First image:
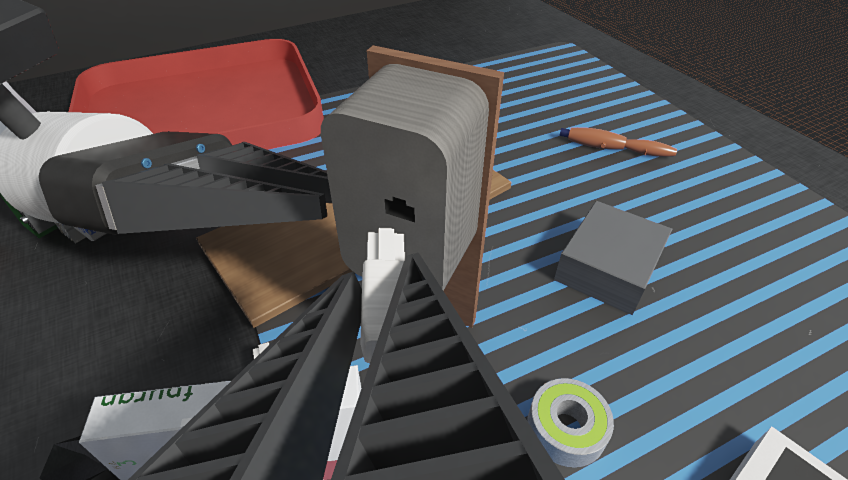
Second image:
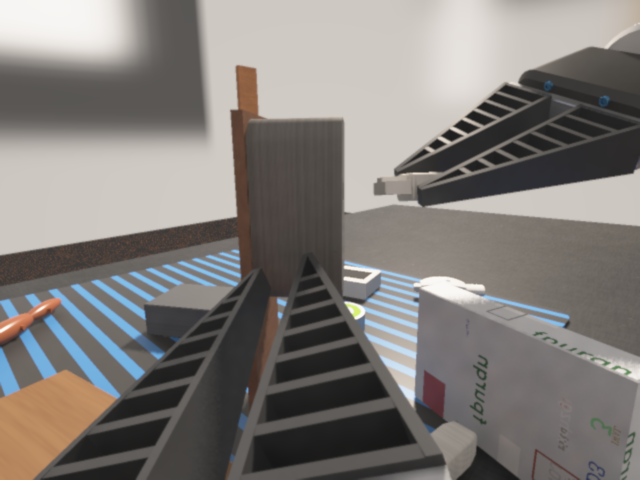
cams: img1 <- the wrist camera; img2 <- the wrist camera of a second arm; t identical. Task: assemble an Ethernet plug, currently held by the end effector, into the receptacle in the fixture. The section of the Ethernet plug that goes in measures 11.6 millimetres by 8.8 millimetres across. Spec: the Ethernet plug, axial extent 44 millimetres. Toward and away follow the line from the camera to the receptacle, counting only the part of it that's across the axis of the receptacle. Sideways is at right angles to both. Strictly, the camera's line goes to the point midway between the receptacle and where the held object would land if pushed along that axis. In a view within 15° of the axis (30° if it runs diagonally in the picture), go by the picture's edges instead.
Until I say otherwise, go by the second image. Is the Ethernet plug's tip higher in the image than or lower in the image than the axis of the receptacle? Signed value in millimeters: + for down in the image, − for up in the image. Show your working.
Leading end at [379, 188], receptacle at [343, 194]
Gap along the axis ≈ 17.6 mm
Pushed straight in, it lands at [344, 188]
Its miss has a component of 5.4 px up in the image
Scale that way ≈ 2.03 px/mm
Offset = 5.4 / 2.03 = 2.7 mm
So: -2.7
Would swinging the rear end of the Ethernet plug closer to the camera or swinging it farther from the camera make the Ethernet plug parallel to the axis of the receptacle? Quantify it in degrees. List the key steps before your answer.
If it were straight, the Ethernet plug would be seen about 94° from end-on
It's seen about 122° from end-on
Its rear end leans 122 - 94 = 28° farther from the camera, so its leading end points closer to the camera
So: closer, 28 degrees
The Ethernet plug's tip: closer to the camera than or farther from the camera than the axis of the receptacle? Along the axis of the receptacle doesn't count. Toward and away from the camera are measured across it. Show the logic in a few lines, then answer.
The second image: leading end at [379, 188], receptacle at [343, 194]
The first image: leading end at [385, 239], receptacle at [399, 210]
Let g be the gap along the axis, d the offset away from the second image's camera, and s the offset downward in the second image
s ≈ -2.7 mm
In the second image it looks 17.6 mm out along the axis: 1.0 g + 0.02 d = 17.6
In the first image it looks 1.9 mm across the axis (right is positive): 0.92 d + 0.39 s = 1.9
Solving: g = 17.5 mm, d = 3.2 mm
So: farther
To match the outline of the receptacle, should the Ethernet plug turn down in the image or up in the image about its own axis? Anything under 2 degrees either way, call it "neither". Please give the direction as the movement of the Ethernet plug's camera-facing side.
down
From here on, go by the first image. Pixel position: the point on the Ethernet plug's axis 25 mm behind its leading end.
[386, 298]
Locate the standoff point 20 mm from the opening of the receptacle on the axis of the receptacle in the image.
[373, 246]
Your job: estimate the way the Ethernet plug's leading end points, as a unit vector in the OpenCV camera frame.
[-0.06, -0.72, 0.69]
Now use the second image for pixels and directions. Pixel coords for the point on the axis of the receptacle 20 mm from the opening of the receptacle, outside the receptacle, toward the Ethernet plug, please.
[384, 193]
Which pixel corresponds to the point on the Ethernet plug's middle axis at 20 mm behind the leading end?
[412, 187]
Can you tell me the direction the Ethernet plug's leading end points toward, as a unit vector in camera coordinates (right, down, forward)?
[-0.92, 0.08, -0.38]
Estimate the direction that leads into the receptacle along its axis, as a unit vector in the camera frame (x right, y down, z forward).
[-1.00, -0.01, 0.09]
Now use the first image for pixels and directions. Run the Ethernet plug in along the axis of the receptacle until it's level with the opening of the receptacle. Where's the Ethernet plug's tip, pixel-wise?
[408, 208]
